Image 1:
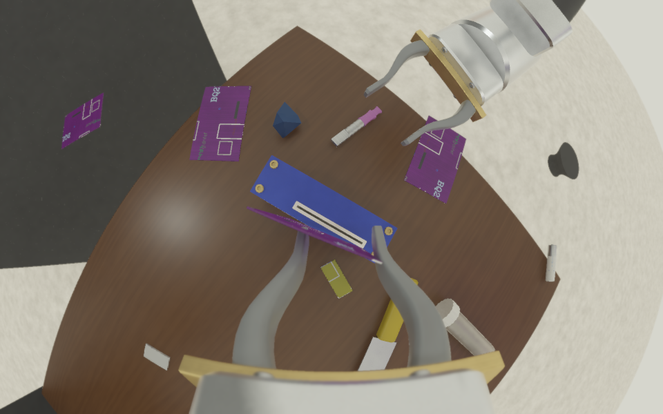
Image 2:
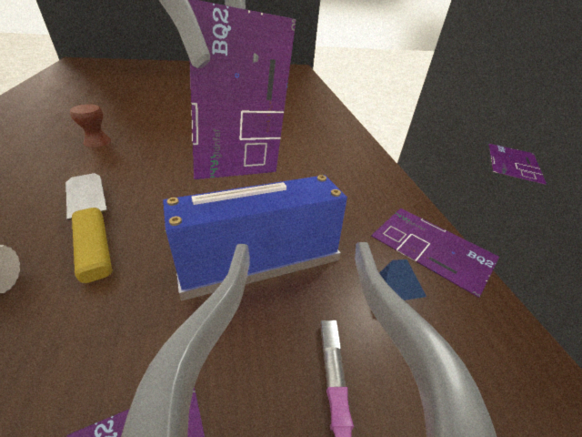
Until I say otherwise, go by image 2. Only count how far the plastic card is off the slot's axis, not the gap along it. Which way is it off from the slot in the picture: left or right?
Left

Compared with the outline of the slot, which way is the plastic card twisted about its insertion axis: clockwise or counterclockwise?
It's twisted counterclockwise.

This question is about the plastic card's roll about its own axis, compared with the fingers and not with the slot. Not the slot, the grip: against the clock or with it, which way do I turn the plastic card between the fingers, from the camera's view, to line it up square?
against

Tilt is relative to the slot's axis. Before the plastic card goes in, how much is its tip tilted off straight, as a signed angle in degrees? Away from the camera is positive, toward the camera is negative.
-2°

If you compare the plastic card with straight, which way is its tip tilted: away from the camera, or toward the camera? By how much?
Toward the camera, 2 degrees

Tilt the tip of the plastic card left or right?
Right

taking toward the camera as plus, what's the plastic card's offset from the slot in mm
-6.8 mm

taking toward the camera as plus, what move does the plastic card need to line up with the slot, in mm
+6.8 mm
